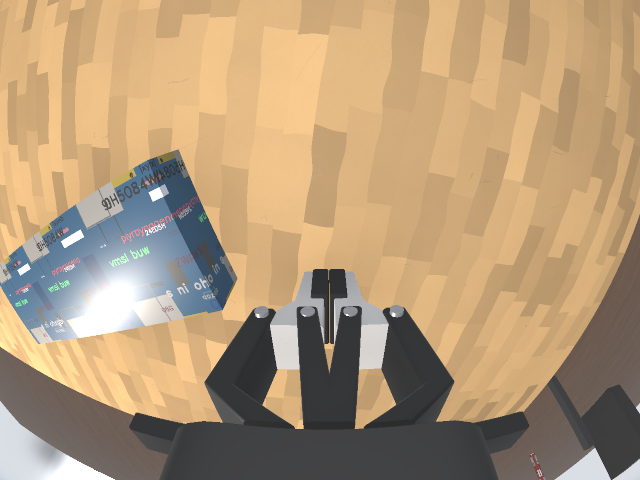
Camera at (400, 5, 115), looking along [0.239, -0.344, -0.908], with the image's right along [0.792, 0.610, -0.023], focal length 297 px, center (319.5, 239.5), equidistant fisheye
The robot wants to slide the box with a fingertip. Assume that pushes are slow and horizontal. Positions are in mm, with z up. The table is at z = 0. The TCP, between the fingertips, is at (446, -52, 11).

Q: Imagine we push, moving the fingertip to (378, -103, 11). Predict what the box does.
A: It slides along with almost no turn.
